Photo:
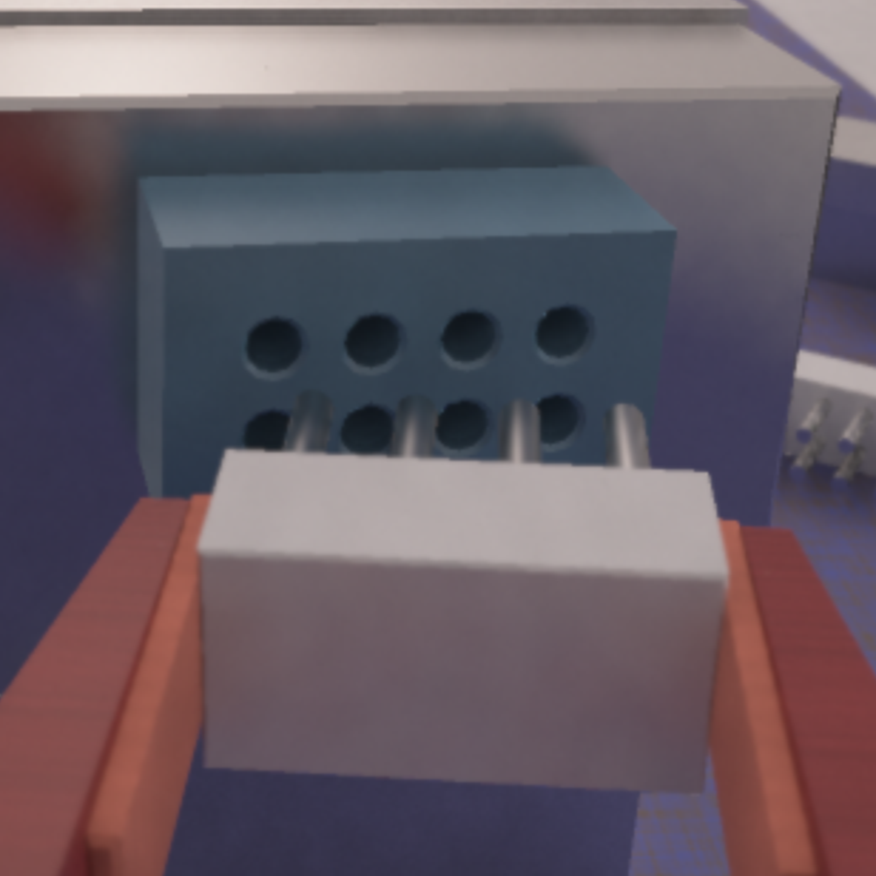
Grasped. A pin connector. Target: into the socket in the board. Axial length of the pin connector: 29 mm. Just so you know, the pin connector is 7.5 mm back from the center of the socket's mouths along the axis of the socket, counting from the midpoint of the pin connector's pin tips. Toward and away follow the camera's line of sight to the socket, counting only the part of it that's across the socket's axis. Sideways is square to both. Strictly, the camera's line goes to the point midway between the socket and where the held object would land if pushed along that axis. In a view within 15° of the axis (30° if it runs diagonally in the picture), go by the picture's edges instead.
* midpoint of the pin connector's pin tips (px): x=465, y=460
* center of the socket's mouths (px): x=419, y=386
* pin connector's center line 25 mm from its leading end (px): x=457, y=641
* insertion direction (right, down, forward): [-0.24, -0.41, 0.88]
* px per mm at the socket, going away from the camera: 10.7
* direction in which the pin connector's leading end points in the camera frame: [0.06, -0.43, 0.90]
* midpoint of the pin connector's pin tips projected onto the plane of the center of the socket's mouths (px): x=440, y=418
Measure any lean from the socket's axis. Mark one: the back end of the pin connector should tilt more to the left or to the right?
right
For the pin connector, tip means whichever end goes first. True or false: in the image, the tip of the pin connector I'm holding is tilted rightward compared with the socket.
True
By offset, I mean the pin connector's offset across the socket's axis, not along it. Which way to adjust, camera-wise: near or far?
Near.
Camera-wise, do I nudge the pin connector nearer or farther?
nearer
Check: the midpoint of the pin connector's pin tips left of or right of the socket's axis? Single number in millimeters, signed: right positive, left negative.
0.2
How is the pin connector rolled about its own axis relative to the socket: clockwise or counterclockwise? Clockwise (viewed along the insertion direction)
counterclockwise
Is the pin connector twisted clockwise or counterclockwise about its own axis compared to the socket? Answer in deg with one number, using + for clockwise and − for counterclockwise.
-2
